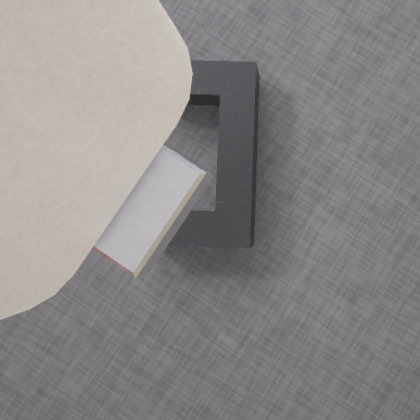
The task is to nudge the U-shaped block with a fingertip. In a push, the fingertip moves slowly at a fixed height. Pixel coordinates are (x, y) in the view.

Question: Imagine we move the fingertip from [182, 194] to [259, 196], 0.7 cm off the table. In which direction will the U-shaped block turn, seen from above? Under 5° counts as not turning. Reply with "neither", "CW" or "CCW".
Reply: CCW

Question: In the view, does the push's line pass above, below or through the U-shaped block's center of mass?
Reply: Below it

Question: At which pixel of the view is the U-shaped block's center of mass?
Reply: [215, 155]

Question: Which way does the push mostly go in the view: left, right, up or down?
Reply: right
